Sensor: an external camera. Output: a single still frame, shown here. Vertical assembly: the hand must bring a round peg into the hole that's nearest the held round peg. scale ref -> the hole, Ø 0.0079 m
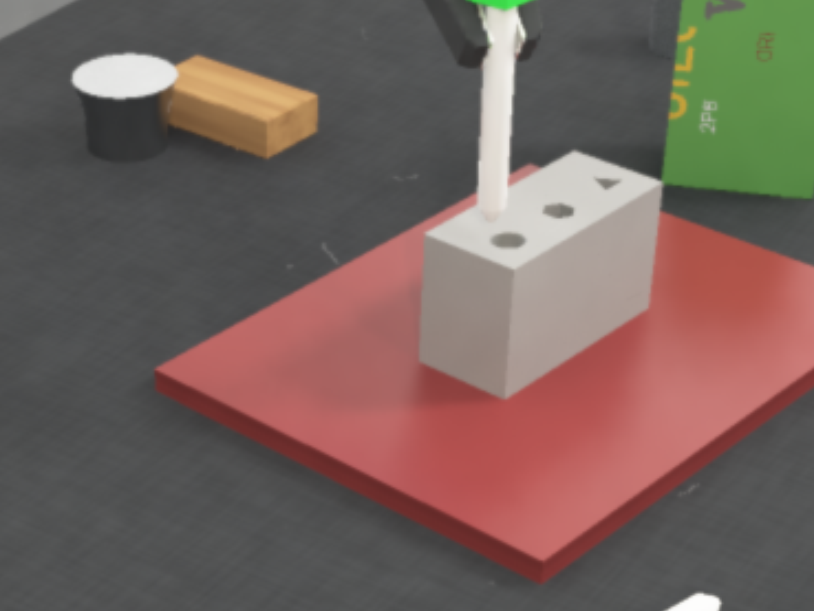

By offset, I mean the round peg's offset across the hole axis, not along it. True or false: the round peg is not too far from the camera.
True

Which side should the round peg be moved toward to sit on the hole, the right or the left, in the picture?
right

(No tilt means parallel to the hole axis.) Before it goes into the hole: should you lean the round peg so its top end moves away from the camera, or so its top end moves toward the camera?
toward

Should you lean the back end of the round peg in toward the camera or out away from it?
toward

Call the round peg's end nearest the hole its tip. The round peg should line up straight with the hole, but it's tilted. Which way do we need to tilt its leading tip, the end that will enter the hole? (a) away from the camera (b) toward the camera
a
